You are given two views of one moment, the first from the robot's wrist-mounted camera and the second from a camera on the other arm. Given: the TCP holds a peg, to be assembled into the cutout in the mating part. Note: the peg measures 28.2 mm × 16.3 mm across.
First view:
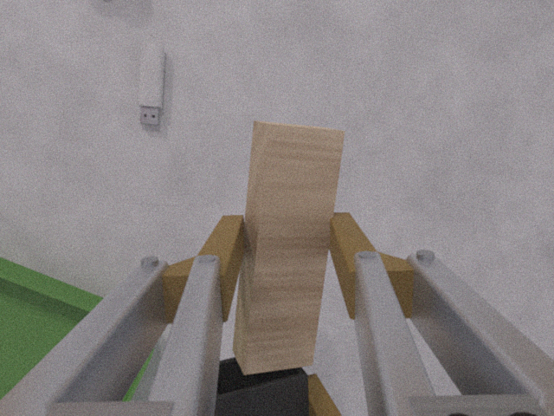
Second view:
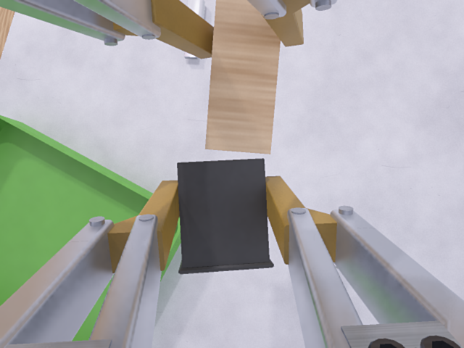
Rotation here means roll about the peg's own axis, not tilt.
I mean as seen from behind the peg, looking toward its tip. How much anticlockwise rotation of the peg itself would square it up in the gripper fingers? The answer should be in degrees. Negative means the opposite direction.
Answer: -22.0

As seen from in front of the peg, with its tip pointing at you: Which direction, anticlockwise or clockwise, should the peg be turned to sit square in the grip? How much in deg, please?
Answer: anticlockwise, 22.0°

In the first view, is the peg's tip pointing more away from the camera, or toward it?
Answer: away

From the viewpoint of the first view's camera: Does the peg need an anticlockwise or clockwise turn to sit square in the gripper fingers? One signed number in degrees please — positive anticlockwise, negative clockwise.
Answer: -22.0
